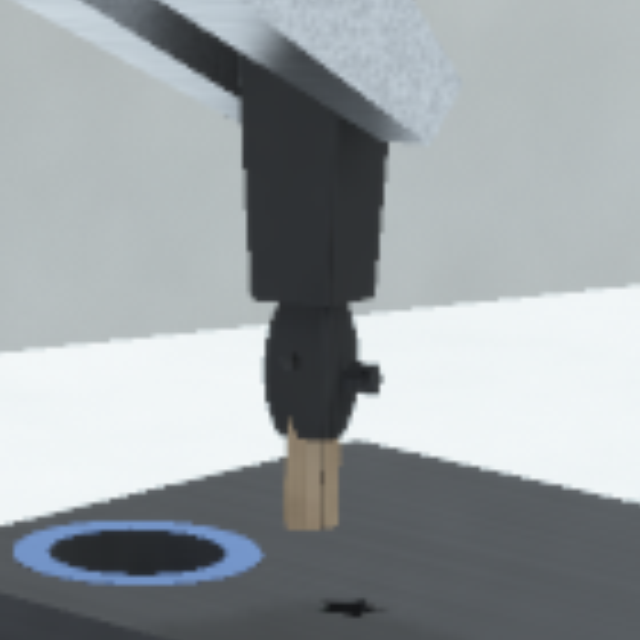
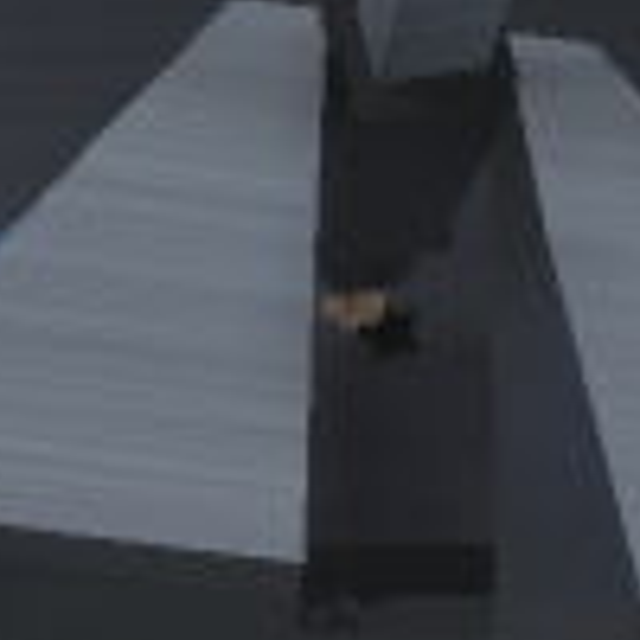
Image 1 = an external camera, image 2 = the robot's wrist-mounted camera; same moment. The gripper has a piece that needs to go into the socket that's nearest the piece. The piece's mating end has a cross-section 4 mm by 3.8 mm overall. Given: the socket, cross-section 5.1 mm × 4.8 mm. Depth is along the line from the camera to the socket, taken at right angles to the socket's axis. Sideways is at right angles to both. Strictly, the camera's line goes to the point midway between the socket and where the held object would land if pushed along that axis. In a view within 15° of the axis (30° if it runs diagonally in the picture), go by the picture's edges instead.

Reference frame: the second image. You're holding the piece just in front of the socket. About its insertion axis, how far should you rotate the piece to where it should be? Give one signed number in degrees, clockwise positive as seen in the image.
+10°
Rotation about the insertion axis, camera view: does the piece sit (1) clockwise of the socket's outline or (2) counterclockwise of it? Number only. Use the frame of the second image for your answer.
2
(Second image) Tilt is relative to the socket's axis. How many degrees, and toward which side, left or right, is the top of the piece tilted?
4 degrees, left
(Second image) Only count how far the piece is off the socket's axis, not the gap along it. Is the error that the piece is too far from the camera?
No
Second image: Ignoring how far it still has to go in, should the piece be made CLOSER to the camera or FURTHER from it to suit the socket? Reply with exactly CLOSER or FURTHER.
FURTHER
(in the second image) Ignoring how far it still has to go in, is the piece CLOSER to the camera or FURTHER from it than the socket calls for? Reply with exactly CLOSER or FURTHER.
CLOSER
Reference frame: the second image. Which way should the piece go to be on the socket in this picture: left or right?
right
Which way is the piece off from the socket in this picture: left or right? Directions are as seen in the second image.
left
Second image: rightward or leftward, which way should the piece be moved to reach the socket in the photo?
rightward
